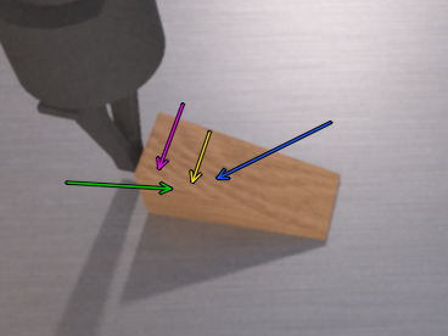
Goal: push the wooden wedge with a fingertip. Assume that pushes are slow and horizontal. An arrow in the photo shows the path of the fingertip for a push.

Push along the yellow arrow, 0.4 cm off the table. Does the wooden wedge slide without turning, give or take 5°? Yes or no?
No
